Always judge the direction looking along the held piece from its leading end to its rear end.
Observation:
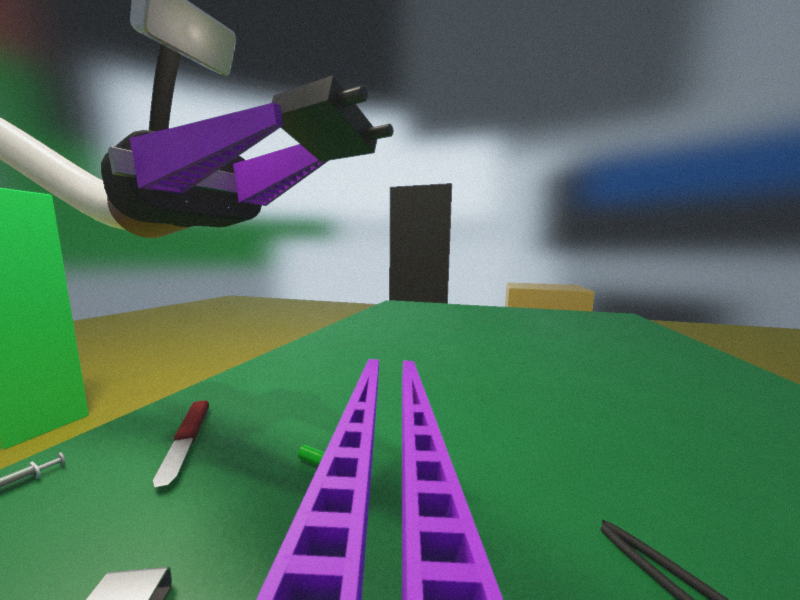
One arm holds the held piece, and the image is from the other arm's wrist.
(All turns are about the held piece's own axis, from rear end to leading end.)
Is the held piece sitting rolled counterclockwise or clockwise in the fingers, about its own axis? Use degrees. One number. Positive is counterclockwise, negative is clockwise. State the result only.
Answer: -18
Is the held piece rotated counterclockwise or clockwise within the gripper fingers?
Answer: clockwise
